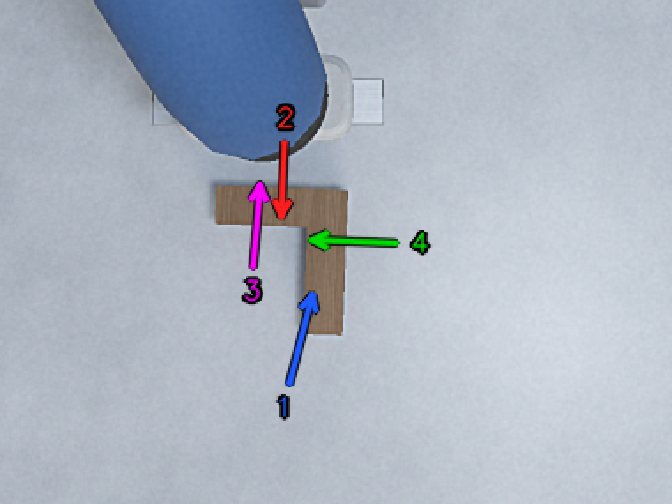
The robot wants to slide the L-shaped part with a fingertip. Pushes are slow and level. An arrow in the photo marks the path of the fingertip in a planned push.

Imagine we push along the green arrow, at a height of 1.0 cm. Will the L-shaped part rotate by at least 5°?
No
